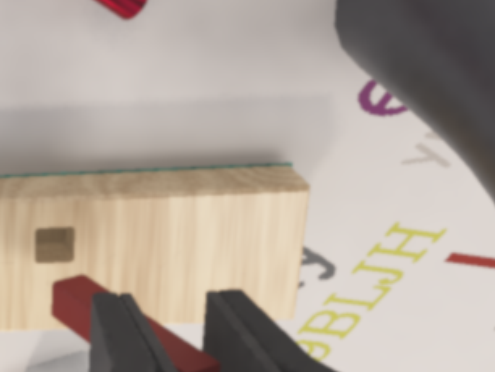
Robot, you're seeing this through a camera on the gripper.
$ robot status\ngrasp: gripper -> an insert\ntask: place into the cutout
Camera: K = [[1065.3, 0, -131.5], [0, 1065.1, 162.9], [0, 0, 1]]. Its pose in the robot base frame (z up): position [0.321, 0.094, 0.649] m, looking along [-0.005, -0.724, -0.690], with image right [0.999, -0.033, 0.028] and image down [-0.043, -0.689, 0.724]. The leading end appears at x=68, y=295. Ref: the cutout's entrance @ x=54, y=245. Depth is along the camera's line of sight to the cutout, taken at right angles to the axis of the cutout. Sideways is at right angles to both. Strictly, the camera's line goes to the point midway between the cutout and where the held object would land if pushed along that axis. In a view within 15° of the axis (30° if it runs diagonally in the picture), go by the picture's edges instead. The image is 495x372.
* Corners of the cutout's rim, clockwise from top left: x=35, y=228, x=75, y=226, x=74, y=262, x=34, y=264
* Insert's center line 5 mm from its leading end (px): x=84, y=306
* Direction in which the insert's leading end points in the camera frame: [-0.43, -0.30, 0.85]
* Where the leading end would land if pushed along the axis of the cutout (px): x=56, y=263

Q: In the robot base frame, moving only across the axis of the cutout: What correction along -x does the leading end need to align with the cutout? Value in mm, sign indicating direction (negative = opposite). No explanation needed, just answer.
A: 0.3

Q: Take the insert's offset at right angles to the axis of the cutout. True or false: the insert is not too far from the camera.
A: False

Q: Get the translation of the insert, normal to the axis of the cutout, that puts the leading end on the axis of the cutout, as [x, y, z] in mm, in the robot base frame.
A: [-0.3, 3.5, -1.6]

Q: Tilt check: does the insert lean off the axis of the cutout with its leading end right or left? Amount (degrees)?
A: Left, 24°

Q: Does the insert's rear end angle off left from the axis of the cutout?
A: No

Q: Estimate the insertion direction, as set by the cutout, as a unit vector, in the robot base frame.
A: [0.00, -0.41, -0.91]

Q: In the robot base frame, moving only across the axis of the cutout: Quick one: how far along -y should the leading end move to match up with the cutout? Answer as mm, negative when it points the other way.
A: -3.5

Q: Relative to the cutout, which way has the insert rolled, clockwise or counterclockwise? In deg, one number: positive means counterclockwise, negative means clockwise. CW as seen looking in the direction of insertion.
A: -1
